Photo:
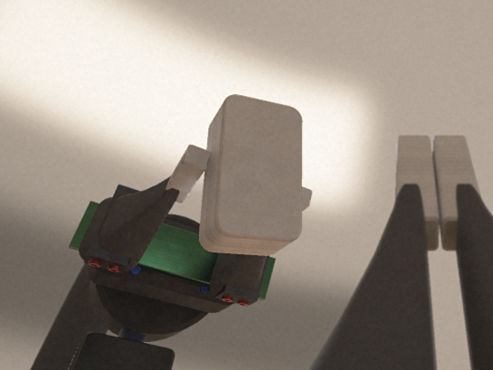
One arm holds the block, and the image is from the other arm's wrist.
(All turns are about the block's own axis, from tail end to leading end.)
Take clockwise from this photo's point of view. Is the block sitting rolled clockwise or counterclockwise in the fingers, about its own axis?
counterclockwise
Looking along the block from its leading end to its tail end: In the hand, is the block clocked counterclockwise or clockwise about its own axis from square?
counterclockwise
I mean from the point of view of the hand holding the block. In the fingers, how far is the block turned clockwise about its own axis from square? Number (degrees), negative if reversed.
14
